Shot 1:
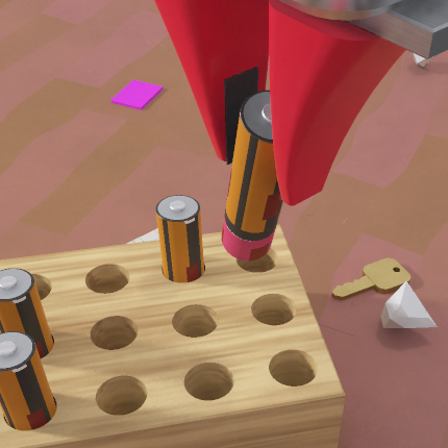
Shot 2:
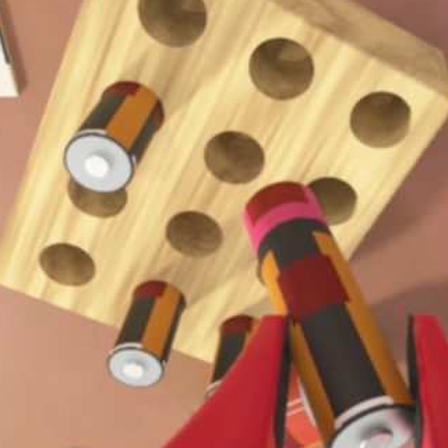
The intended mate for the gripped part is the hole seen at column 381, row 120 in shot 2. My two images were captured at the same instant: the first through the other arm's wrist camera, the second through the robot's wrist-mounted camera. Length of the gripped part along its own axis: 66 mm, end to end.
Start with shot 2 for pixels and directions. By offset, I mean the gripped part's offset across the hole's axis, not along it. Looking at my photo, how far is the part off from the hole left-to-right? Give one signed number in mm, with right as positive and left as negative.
-26.8 mm
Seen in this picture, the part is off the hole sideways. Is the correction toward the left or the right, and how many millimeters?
Toward the right, 26.8 mm
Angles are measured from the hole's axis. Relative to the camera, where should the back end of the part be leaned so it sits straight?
Toward the camera
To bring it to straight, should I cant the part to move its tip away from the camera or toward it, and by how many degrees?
Tip away from the camera, 7°
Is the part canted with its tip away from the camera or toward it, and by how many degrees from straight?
Tip toward the camera, 7°
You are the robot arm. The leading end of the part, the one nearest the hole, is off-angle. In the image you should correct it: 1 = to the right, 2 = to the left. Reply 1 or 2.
1
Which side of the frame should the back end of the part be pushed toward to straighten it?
Left
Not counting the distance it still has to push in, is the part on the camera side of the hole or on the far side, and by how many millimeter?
On the far side, 2.0 mm.
